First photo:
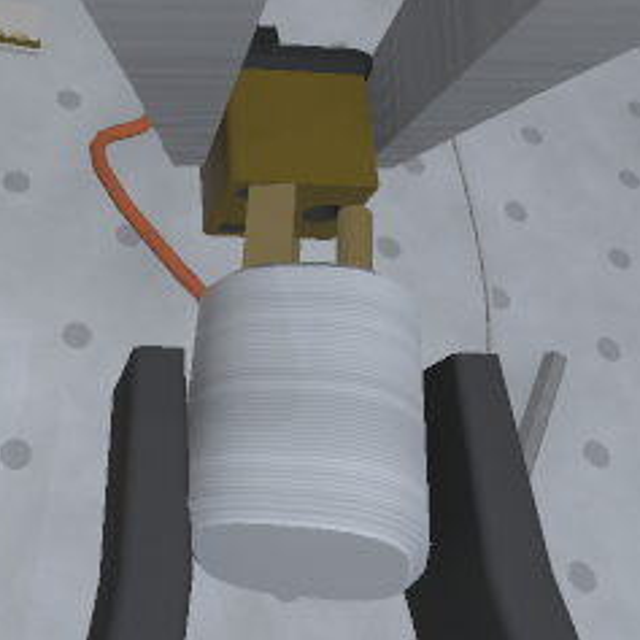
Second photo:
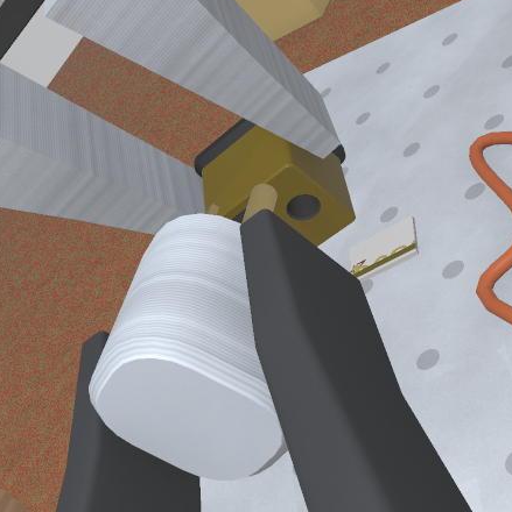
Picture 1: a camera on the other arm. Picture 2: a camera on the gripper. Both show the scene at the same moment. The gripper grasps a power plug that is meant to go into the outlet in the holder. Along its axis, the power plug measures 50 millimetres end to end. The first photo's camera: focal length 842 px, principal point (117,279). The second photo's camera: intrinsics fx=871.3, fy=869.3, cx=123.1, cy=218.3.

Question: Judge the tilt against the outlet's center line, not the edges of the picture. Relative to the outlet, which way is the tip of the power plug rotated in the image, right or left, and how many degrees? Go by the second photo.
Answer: Right, 16 degrees
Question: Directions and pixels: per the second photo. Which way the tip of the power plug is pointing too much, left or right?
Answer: It points too much to the right.
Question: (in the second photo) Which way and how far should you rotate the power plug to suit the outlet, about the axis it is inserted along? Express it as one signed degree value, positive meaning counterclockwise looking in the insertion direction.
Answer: -20°
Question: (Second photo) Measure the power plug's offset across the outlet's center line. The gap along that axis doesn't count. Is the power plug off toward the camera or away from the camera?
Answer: toward the camera
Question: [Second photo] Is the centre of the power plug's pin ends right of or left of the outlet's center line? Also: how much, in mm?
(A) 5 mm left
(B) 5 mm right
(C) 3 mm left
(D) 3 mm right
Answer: A
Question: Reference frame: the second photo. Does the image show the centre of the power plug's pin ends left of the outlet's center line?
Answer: yes
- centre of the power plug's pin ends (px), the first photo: (312,213)
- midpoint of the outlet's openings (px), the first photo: (286,212)
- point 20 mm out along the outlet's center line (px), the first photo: (297,335)
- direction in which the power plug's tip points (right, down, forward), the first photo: [0.16, -0.82, 0.54]
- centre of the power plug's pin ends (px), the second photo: (250,212)
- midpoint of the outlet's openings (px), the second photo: (280,224)
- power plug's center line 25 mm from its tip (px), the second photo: (222,304)
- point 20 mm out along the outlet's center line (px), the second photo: (293,296)
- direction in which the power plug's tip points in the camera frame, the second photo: [0.29, -0.63, 0.72]
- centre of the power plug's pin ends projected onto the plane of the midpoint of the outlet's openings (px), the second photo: (248,196)
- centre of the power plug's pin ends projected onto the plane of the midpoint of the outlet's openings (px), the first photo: (309,184)
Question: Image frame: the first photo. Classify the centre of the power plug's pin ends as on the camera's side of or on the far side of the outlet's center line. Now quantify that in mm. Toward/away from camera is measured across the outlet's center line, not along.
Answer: 9 mm to the camera's side
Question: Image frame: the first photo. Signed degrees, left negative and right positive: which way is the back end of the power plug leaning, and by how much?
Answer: -6°
